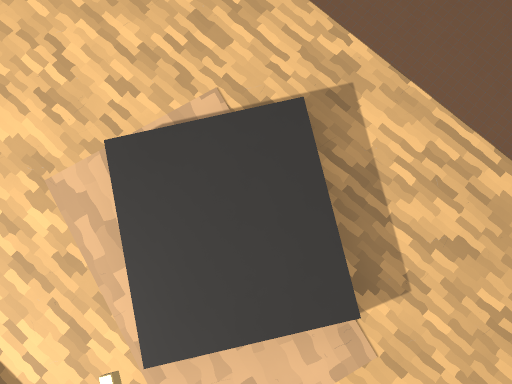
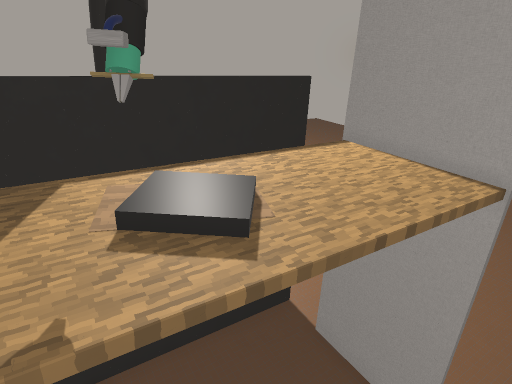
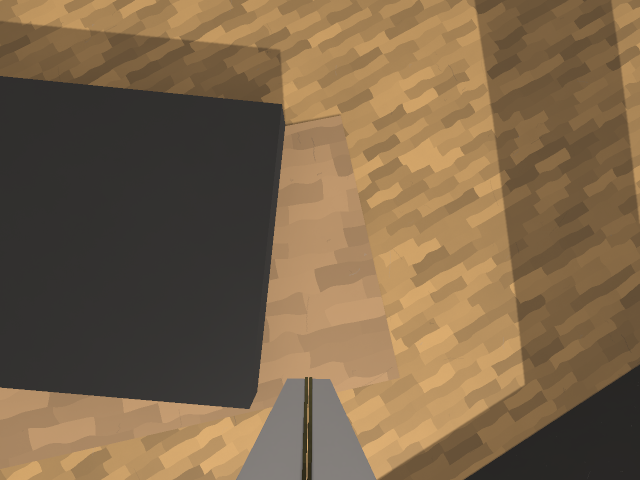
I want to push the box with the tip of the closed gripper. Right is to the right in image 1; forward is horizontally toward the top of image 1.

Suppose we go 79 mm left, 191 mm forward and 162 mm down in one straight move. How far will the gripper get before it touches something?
About 243 mm
